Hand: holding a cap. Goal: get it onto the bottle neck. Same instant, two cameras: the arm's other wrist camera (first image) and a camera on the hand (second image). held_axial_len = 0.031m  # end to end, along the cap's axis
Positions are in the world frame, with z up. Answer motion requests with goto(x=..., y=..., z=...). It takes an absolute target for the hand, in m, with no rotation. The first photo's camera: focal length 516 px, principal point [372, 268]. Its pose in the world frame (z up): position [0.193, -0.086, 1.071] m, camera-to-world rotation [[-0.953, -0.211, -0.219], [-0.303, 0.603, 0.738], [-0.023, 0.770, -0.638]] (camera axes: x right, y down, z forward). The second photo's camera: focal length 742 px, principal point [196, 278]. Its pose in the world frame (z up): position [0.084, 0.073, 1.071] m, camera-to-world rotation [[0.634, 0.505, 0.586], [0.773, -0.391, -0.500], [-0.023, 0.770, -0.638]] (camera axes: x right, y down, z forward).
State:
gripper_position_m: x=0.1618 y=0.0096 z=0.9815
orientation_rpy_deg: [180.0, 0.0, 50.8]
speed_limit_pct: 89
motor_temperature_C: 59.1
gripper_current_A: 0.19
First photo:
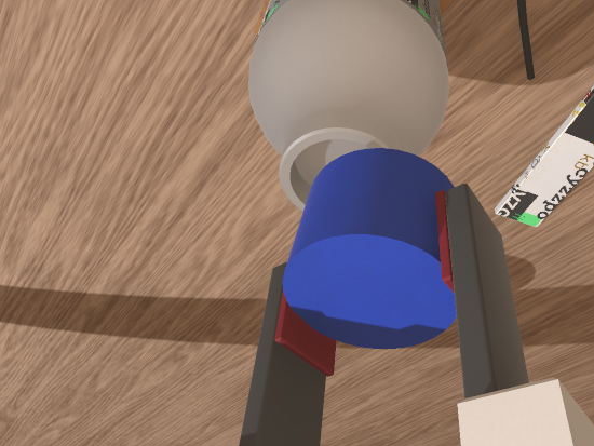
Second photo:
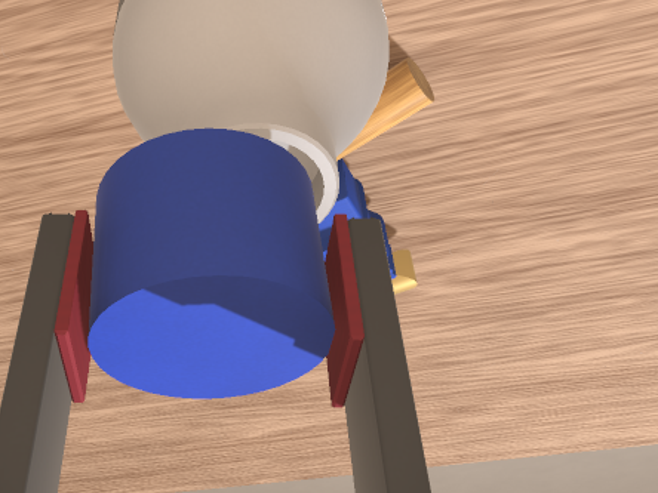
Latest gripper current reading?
0.19 A

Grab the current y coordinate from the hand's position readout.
0.0096
